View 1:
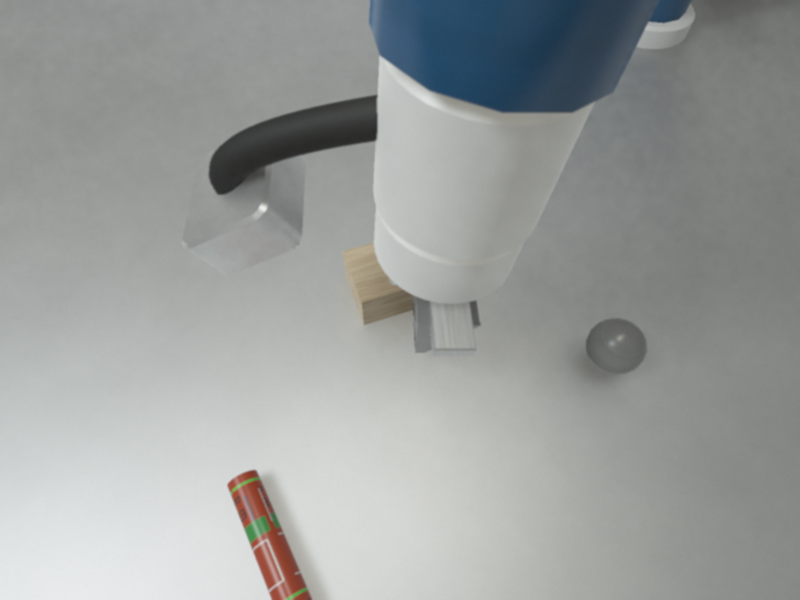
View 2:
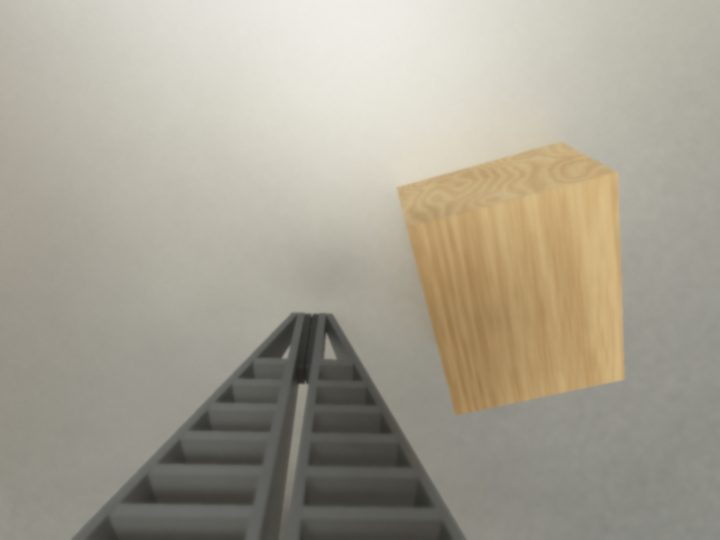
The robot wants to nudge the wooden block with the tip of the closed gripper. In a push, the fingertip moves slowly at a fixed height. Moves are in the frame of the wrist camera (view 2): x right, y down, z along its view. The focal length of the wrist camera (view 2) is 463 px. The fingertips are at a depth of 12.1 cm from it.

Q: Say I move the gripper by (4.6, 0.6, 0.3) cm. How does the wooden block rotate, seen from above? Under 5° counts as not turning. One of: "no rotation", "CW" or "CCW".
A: CCW
